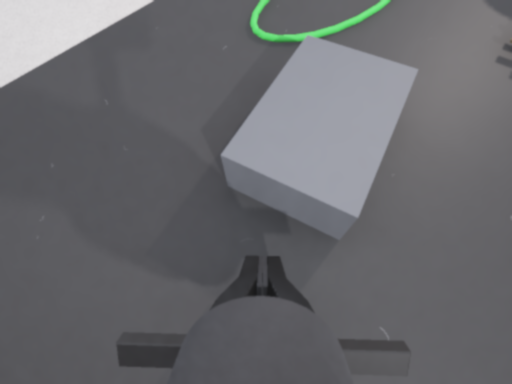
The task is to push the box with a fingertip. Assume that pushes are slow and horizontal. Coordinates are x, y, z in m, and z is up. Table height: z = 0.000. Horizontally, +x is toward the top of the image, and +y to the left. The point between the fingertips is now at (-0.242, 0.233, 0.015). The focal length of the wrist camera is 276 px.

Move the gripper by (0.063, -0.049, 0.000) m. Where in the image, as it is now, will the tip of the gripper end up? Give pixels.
(332, 173)

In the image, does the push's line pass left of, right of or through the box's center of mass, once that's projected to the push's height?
Right of it

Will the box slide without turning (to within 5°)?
No.

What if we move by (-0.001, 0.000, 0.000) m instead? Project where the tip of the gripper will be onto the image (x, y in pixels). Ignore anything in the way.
(262, 267)

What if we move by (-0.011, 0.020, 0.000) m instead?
(228, 285)
